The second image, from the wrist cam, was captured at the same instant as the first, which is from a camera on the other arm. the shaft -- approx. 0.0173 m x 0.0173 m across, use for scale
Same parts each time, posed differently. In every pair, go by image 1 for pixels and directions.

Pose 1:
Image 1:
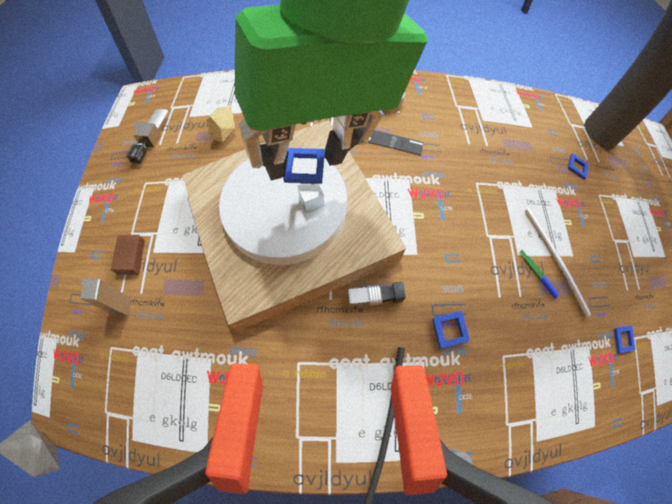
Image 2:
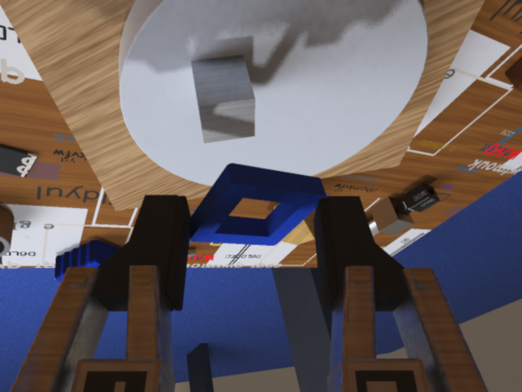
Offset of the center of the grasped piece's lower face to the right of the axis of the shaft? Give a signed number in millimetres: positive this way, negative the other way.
-3.0
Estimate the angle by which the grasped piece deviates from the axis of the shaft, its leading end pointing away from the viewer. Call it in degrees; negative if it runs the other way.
0

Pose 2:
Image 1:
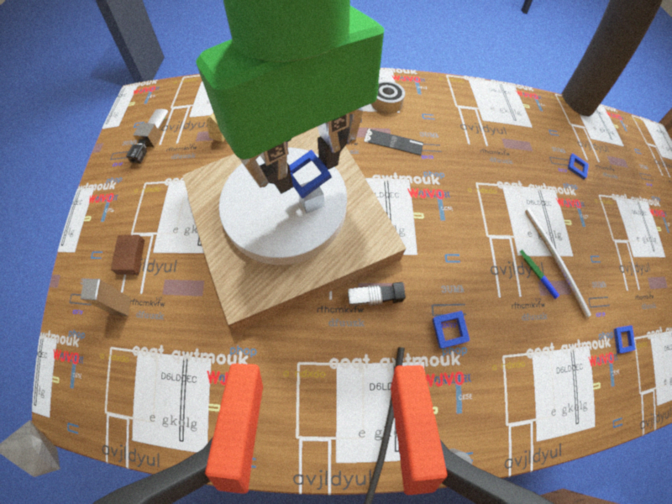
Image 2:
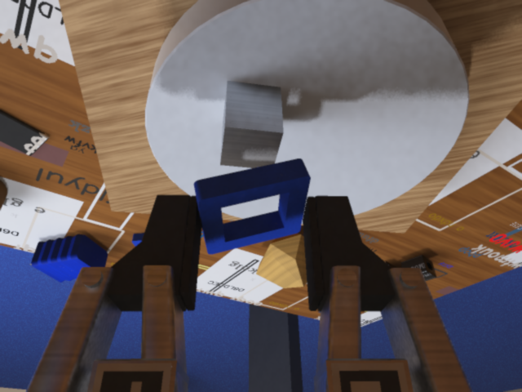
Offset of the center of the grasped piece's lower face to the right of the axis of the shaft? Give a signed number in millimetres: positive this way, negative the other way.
-1.0
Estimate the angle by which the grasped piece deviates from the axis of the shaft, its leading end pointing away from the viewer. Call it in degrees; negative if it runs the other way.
6

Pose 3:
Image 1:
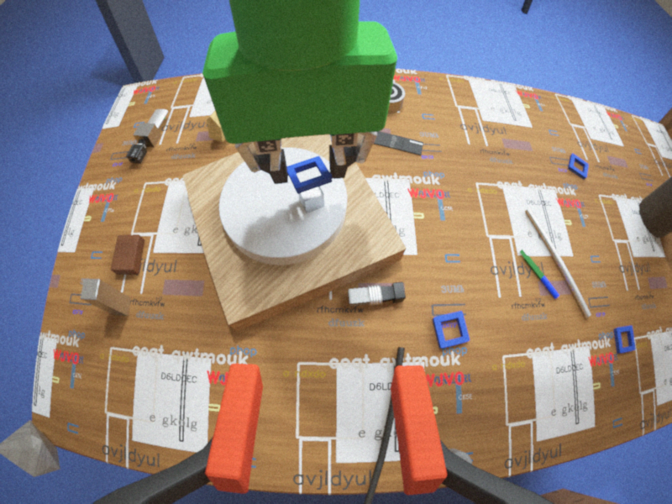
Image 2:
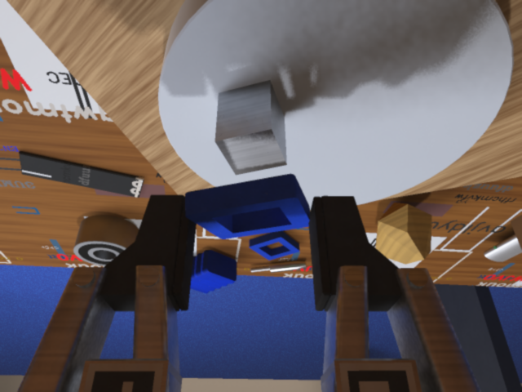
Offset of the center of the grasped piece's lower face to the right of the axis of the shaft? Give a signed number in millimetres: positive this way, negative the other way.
-0.1
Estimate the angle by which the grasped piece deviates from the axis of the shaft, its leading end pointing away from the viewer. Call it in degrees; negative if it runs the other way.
-14
